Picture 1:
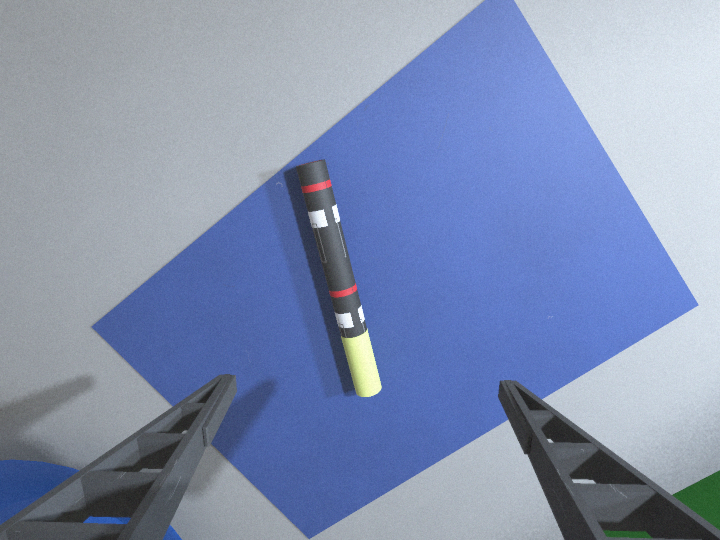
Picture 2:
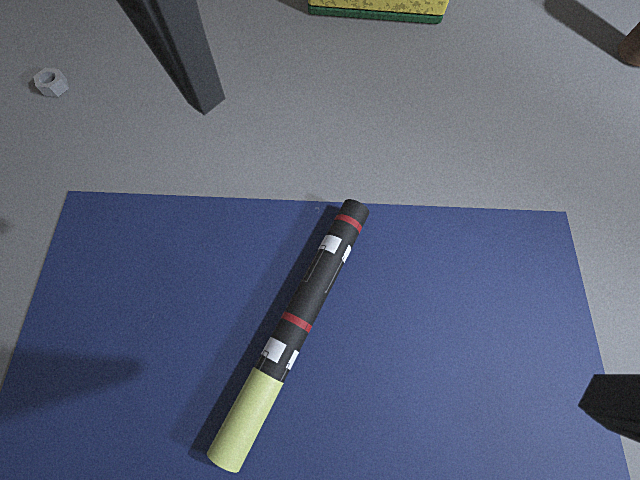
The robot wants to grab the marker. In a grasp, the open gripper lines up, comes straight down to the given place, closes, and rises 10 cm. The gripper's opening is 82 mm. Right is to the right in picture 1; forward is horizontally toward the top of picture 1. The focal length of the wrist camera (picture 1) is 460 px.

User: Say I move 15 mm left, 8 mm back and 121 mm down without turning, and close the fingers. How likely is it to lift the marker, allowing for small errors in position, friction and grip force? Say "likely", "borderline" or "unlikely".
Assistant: borderline

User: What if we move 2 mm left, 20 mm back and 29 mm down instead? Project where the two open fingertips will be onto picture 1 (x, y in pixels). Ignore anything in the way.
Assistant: [255, 389] and [468, 393]

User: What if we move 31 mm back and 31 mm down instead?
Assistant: [264, 409] and [470, 413]

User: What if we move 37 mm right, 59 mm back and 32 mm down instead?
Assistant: [357, 467] and [555, 472]

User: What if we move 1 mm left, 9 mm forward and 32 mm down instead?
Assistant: [257, 314] and [476, 318]
